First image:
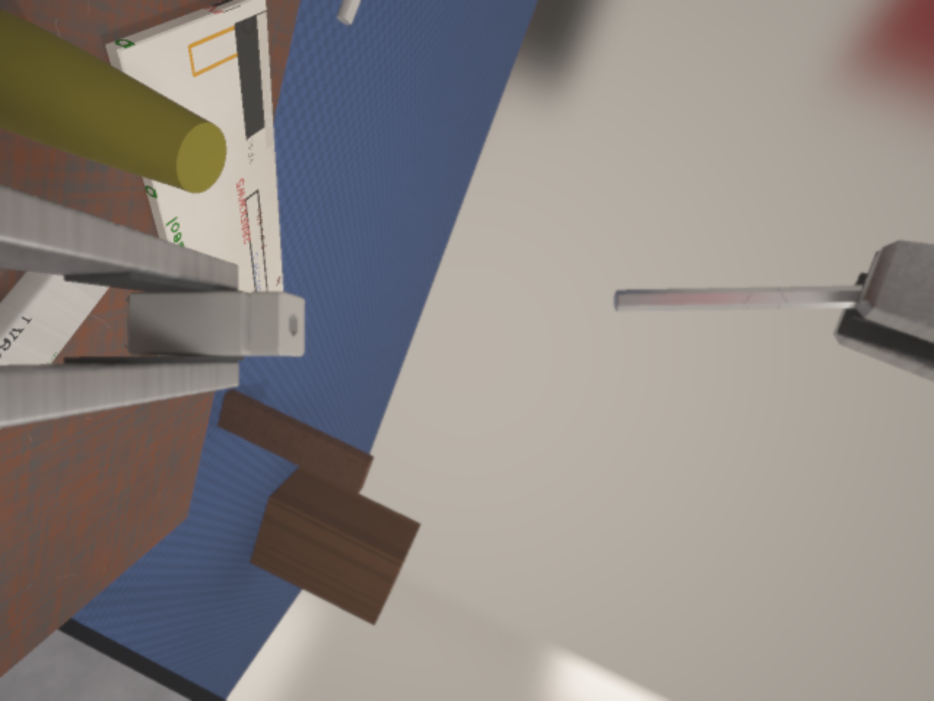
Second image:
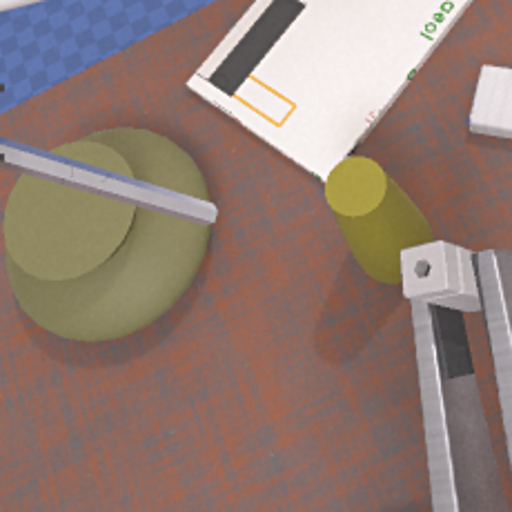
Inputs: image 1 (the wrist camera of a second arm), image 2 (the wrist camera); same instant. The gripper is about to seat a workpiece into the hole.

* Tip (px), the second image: (210, 215)
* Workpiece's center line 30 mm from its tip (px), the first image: (787, 297)

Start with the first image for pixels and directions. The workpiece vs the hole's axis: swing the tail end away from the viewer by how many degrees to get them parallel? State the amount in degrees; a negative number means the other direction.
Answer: -1
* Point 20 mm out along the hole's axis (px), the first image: (397, 324)
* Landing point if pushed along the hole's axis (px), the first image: (295, 302)
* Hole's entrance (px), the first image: (293, 324)
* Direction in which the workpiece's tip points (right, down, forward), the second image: [0.61, 0.28, 0.74]
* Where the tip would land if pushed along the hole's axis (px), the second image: (405, 269)
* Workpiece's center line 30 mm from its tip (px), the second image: (54, 168)

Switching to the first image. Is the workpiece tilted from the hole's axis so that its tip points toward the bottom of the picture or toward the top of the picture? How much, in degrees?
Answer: Down, 1 degree
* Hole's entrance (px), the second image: (422, 268)
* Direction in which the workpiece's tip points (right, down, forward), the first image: [-1.00, 0.01, 0.07]
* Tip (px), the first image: (615, 300)
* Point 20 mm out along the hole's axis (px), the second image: (369, 253)

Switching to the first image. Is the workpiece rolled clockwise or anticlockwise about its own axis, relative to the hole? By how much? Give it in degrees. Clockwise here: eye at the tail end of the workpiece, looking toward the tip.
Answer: Can't tell exactly from this view: somewhere between 1 degree anticlockwise and 31 degrees anticlockwise. I'd look again from closer, or from another side.
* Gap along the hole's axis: 60 mm

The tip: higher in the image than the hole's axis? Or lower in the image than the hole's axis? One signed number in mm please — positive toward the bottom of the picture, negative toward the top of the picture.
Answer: -4

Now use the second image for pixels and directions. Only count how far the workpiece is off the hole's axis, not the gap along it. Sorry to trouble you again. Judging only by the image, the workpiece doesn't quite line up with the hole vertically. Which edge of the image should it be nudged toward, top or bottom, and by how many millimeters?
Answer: Top, 1 mm

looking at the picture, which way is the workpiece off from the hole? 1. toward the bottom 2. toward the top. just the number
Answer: 1
